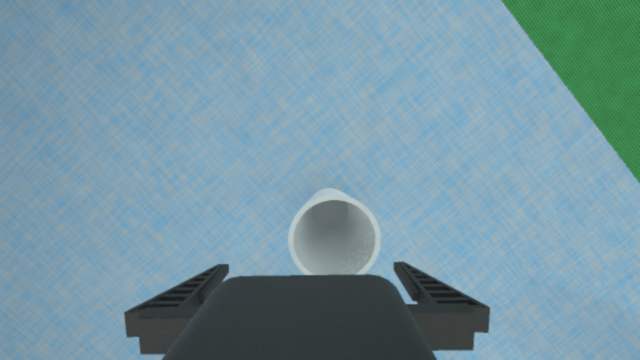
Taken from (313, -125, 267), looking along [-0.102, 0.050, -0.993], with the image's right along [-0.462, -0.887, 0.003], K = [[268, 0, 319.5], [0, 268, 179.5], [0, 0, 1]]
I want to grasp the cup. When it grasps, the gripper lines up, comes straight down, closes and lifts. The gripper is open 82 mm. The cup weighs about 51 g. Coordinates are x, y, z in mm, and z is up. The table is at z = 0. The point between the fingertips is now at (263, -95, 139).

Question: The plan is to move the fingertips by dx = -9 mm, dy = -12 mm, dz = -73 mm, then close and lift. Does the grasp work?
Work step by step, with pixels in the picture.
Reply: Open fingertips: (280, 229) and (386, 227)
Their height above the table: 66 mm
Way in: clear.
The fingers overlap it by 28 mm from their tips.
Width at the pads: 61 mm
Once gripped, the pads press on it about 5° from head-on.
Weight: about 51 g
Center of mass: (331, 221), 2 mm horizontally from the middle of where it's gripped
The pads can hold that.
Answer: Yes
